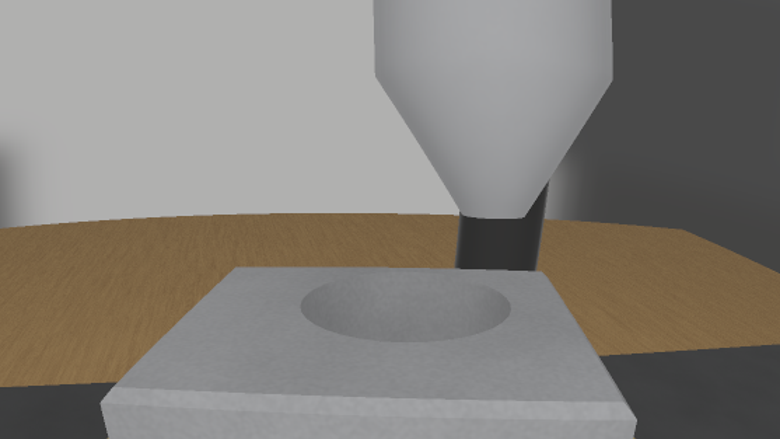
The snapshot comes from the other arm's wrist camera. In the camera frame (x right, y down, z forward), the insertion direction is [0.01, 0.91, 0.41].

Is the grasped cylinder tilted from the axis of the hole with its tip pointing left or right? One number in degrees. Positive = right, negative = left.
+1
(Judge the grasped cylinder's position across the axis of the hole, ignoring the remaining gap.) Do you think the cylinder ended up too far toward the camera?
Yes
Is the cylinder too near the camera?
Yes
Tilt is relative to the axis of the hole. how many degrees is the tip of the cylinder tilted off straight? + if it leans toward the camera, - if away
+4°
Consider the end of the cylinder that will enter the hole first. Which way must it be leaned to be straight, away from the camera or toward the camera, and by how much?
Away from the camera, 4°
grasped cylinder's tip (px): [493, 214]
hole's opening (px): [405, 301]
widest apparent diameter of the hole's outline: 210 px
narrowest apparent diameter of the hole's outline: 70 px
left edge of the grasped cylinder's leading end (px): [462, 214]
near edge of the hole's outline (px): [396, 342]
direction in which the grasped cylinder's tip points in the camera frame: [0.02, 0.94, 0.35]
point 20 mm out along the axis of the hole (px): [406, 168]
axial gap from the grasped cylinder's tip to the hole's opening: 15.0 mm
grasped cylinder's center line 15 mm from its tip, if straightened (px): [496, 100]
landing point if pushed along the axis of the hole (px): [487, 321]
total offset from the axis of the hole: 14.2 mm
